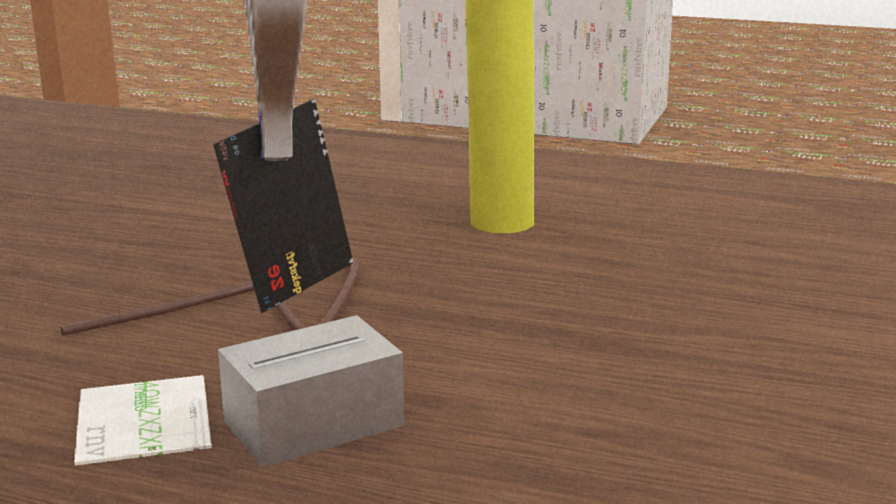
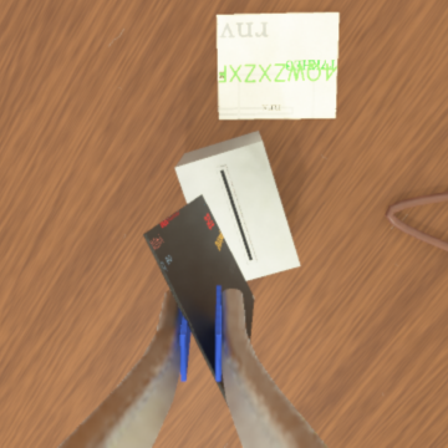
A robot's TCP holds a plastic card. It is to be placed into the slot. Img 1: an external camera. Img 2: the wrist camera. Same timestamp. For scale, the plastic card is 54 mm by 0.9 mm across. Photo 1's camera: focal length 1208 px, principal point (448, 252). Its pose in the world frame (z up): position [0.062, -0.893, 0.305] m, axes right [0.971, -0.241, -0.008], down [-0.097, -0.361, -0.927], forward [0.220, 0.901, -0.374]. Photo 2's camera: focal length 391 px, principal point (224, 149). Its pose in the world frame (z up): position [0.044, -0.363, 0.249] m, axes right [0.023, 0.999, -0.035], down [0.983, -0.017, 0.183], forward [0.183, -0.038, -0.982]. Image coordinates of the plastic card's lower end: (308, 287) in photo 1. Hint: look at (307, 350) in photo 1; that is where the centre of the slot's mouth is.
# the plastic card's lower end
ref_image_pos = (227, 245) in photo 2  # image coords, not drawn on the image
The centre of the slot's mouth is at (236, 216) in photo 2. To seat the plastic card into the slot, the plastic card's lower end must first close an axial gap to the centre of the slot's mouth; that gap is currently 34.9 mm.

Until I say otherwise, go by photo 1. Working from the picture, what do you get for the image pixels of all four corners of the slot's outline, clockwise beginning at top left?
(253, 362), (357, 336), (359, 338), (255, 364)
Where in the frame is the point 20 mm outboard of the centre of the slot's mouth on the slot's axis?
(305, 312)
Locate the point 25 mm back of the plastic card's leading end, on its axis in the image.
(296, 241)
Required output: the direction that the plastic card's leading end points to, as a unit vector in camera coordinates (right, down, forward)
[0.17, 0.86, 0.47]
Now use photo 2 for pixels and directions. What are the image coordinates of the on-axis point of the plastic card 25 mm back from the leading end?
(221, 260)
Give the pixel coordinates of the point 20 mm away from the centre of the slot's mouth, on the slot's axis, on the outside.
(236, 230)
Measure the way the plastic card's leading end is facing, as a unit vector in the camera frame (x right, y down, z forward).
[0.11, 0.00, 0.99]
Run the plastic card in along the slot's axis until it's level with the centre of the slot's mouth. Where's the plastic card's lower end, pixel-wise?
(229, 219)
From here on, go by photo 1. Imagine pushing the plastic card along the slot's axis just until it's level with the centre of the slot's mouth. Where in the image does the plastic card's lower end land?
(312, 353)
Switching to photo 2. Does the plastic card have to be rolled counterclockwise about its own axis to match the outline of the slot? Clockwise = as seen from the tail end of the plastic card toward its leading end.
no
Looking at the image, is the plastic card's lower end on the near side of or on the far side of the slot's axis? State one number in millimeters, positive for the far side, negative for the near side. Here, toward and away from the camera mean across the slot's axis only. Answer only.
1.8
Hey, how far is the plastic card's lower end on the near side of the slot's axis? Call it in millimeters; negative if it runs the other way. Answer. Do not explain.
-1.8
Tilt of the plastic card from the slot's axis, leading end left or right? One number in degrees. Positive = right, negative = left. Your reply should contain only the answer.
4.8
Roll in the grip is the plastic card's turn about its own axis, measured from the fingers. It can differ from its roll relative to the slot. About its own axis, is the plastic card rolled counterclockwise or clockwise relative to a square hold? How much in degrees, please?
27.6 degrees counterclockwise
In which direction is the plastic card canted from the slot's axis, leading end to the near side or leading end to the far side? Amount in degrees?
10.2 degrees to the far side
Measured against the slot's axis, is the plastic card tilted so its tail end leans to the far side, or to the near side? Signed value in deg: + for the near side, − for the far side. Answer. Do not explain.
10.2
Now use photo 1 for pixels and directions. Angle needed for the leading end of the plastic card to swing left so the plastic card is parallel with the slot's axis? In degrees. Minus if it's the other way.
9.9
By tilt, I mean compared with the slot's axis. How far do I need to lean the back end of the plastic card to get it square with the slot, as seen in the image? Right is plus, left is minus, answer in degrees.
9.9°
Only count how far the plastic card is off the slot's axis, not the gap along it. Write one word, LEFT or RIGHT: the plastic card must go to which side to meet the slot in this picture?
LEFT
